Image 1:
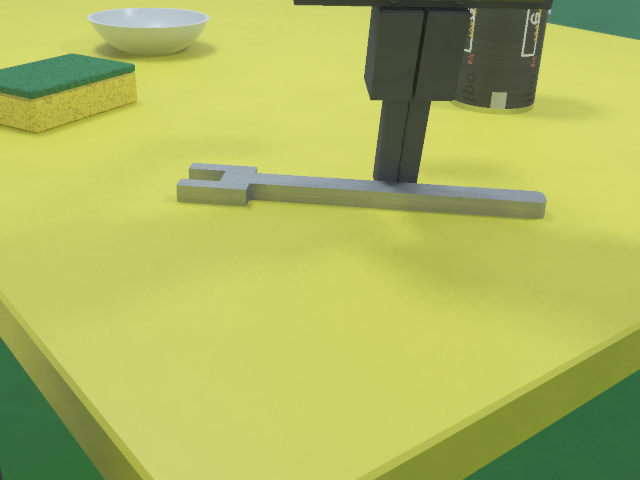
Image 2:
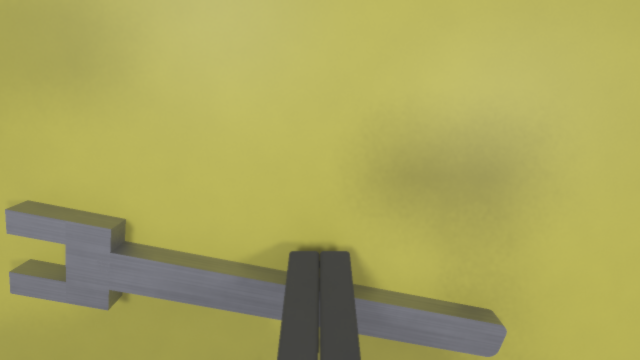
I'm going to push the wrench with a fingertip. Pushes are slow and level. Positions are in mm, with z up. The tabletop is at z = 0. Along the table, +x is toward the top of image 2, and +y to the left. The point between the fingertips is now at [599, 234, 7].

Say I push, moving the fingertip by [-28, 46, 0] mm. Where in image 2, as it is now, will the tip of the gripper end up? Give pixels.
[217, 317]

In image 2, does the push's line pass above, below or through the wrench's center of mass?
Below it

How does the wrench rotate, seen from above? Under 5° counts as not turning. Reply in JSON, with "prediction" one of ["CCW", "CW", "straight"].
{"prediction": "CW"}
